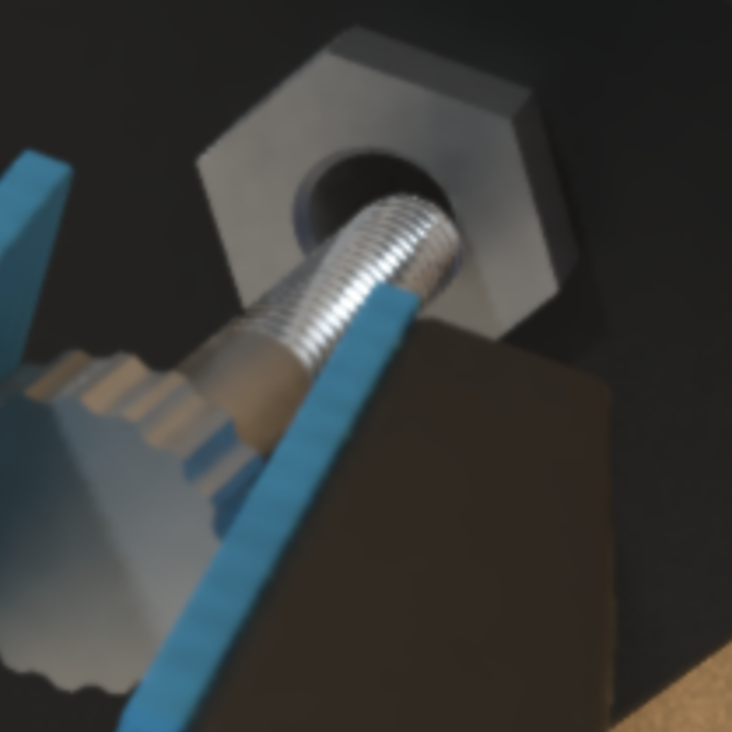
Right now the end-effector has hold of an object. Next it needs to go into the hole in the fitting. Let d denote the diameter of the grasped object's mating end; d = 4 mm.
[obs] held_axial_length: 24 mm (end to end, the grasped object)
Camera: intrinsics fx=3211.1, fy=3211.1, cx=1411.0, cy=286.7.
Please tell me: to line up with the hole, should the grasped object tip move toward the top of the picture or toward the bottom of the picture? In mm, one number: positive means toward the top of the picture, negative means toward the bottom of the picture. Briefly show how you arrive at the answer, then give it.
Tip at (411, 244), hole at (378, 226)
Gap along the axis ≈ 0.3 mm
Pushed straight in, it lands at (414, 240)
Its miss has a component of 14.2 px toward the bottom of the picture
Scale that way ≈ 26.1 px/mm
Offset = 14.2 / 26.1 = 0.5 mm
Answer: 0.5

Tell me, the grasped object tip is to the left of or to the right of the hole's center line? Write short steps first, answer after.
Tip at (411, 244), hole at (378, 226)
Gap along the axis ≈ 0.3 mm
Pushed straight in, it lands at (414, 240)
Its miss has a component of 33.2 px right
Scale that way ≈ 27.91 px/mm
Offset = 33.2 / 27.91 = 1.2 mm
Answer: right

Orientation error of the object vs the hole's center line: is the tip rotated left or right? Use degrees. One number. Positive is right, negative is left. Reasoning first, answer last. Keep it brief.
Tip at (411, 244)
20 mm back along its center line: (138, 485)
If it were straight, that would be at (205, 510)
The difference has a component of 64.4 px left
At about 33.27 px/mm, that's 64.4 / 33.27 = 1.9 mm
Its rear end leans asin(1.9 / 20) = 5° that way, so its tip points right
Answer: 5

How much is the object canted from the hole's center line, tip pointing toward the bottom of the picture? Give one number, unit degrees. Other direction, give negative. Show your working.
Tip at (411, 244)
20 mm back along its center line: (138, 485)
If it were straight, that would be at (205, 510)
The difference has a component of 22.7 px toward the top of the picture
At about 30.2 px/mm, that's 22.7 / 30.2 = 0.8 mm
Its rear end leans asin(0.8 / 20) = 2° that way, so its tip points toward the bottom of the picture
Answer: 2

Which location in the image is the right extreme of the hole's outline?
(452, 227)

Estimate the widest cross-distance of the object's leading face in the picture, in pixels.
115 px

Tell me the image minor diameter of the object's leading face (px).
97 px

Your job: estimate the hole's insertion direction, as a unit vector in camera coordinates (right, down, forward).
[0.02, -0.41, 0.91]

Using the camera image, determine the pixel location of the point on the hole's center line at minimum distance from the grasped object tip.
(375, 230)
